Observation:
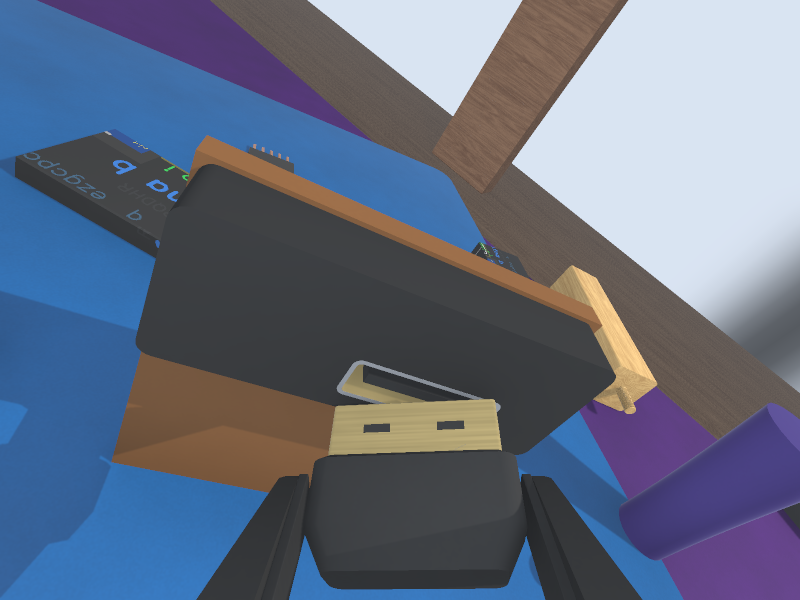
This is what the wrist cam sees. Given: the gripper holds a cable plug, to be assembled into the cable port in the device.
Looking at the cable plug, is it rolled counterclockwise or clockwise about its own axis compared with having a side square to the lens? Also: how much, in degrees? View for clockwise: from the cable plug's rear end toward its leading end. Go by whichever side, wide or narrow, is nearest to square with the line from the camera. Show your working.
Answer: Across its leading end, its midline runs from x=339, y=415 to x=494, y=409
Square to the camera, that would run from x=337, y=411 to x=493, y=413
So it's rolled about 6° counterclockwise
Answer: Counterclockwise, 6°
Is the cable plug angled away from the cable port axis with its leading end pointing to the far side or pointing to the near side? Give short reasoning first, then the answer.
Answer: Leading end at x=415, y=412
20 mm back along its center line: x=415, y=522
If it were straight, that would be at x=424, y=518
The difference has a component of 4.0 px to the far side
At about 2.8 px/mm, that's 4.0 / 2.8 = 1.4 mm
Its rear end leans asin(1.4 / 20) = 4° that way, so its leading end points to the near side
Answer: Near side
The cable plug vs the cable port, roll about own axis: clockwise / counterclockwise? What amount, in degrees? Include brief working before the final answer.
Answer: Across its leading end, its midline runs from x=339, y=415 to x=494, y=409
Matched to the cable port, that would run from x=343, y=390 to x=479, y=432
So it's rolled about 35° counterclockwise
Answer: Counterclockwise, 35°
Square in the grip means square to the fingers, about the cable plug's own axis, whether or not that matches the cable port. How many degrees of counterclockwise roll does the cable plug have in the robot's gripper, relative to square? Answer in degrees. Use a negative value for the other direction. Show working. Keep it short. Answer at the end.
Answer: Across its leading end, its midline runs from x=339, y=415 to x=494, y=409
Square in the fingers, that would run from x=337, y=411 to x=493, y=414
So it's rolled about 7° counterclockwise
Answer: 7
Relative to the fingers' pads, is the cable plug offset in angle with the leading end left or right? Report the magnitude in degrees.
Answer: Right, 1°
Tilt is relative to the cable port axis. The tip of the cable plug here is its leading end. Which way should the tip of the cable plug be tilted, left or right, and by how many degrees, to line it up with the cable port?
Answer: Left, 5 degrees
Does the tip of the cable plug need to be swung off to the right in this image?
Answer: No.
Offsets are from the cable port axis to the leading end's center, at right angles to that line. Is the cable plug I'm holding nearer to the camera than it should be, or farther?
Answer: It's farther than it should be.
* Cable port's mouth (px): x=421, y=398
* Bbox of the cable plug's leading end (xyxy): [334, 397, 495, 426]
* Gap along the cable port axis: 2.1 mm
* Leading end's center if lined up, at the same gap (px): x=422, y=407
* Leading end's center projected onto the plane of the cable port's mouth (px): x=414, y=403
